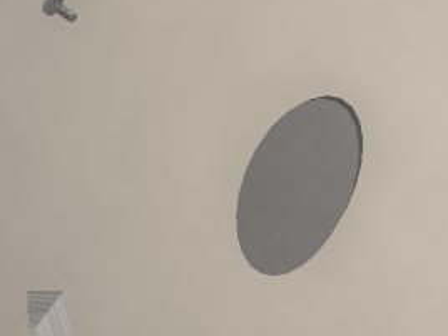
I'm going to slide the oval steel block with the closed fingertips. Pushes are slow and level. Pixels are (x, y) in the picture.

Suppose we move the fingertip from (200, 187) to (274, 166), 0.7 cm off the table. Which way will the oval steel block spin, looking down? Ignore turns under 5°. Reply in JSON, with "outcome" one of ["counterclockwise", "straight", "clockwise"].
{"outcome": "clockwise"}

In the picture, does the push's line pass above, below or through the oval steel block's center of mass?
Above it

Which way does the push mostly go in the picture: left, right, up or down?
right
